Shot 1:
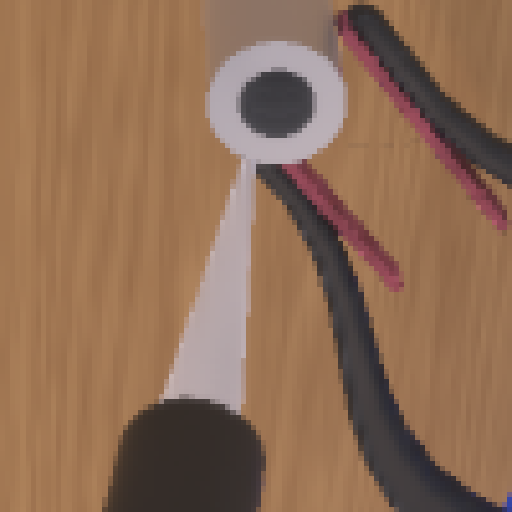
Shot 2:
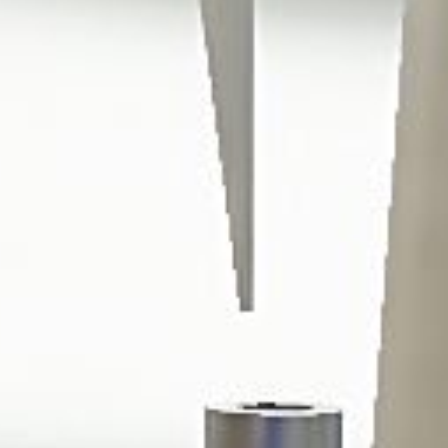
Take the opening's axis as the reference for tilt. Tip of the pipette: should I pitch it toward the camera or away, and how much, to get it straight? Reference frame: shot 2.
Away, 5°

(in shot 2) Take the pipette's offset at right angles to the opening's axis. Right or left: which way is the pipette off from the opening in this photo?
It's off to the left.

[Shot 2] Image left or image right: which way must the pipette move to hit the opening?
Image right

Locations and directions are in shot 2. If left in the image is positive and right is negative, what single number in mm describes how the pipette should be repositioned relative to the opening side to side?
-3.7 mm

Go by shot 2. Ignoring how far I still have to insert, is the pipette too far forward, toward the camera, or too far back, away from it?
It's too far back.

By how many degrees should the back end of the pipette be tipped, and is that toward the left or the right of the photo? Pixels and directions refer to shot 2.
6°, toward the right.
